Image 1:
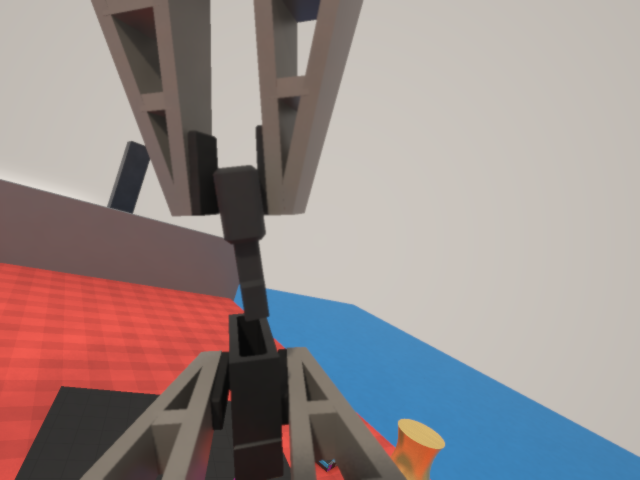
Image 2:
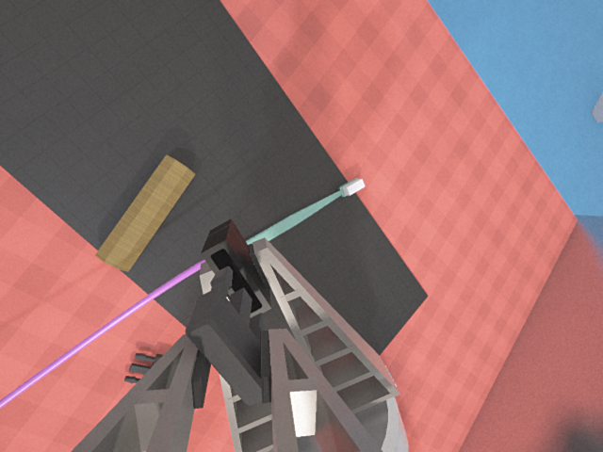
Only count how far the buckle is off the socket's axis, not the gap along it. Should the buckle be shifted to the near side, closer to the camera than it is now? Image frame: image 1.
No
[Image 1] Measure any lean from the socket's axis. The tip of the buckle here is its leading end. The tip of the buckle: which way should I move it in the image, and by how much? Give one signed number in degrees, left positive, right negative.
6°
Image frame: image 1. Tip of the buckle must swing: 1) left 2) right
1
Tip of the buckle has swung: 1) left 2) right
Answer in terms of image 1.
2
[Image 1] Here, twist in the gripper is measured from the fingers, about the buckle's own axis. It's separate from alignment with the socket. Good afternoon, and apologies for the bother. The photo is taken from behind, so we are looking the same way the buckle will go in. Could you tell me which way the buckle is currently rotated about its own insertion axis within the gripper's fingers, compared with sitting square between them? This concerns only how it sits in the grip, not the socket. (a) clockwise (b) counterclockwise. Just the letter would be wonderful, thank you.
b
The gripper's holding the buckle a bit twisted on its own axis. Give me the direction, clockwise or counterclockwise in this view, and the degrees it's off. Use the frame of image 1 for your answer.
Counterclockwise, 30°
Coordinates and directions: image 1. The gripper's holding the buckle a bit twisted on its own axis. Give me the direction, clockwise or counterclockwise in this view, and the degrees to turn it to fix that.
Clockwise, 30°
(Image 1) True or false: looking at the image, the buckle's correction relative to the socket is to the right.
False
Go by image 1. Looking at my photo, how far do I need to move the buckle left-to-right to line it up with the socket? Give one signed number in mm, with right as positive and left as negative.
-1 mm
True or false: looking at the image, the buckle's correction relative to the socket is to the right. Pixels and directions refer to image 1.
False
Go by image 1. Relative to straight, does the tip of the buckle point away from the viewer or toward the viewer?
away
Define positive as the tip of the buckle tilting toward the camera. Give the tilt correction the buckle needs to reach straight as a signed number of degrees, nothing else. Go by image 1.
4
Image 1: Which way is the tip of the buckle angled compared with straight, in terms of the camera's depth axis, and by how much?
Away from the camera, 4°
